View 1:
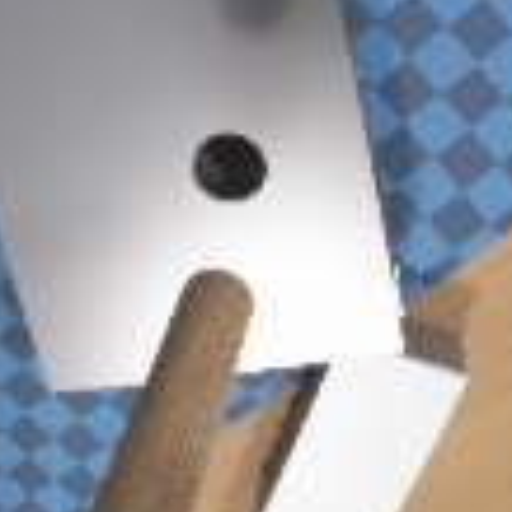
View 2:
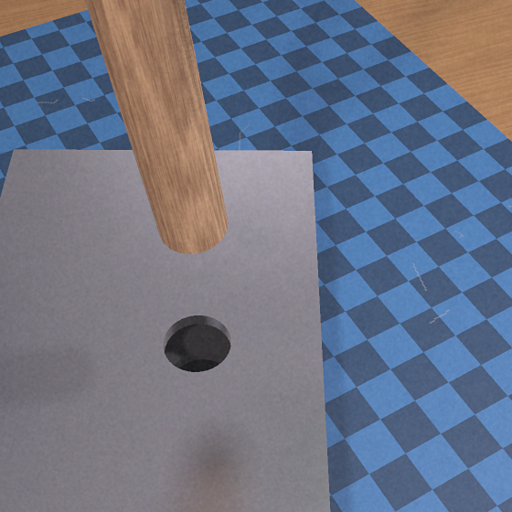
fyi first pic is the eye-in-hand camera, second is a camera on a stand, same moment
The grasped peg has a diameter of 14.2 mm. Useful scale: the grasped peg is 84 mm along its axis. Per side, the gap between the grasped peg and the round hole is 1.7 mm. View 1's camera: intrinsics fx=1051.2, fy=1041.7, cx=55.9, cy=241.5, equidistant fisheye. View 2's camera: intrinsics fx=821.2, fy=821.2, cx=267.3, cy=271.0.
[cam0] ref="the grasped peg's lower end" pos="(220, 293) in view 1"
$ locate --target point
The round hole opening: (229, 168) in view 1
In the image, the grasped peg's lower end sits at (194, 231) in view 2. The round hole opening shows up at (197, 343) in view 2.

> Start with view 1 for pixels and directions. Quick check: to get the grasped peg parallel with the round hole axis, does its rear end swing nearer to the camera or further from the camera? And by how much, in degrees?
Nearer, 6.5°
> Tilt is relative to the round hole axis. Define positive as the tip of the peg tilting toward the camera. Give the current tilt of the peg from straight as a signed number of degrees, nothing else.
6.5
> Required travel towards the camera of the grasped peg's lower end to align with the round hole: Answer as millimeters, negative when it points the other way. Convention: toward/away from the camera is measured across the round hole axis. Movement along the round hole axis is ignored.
4.1
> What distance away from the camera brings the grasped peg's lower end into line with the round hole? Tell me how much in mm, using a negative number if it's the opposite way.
-4.1
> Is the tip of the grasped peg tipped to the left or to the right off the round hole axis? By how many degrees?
Right, 2.2°
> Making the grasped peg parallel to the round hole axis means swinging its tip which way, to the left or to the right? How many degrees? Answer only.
Left, 2.2°
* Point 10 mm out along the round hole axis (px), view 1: (224, 185)
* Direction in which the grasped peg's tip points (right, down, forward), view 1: [0.32, -0.52, 0.80]
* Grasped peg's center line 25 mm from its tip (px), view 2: (173, 149)
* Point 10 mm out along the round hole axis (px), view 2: (194, 320)
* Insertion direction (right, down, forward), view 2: [-0.01, 0.62, 0.78]
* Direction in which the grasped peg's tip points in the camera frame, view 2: [0.08, 0.55, 0.83]
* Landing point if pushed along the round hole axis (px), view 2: (207, 363)
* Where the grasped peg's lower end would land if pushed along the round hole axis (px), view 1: (247, 190)
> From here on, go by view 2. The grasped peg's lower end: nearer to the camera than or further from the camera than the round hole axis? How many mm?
Nearer, 6.4 mm
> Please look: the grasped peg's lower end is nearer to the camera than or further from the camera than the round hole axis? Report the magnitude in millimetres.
Nearer, 6.4 mm
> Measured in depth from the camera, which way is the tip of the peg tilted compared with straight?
Away from the camera
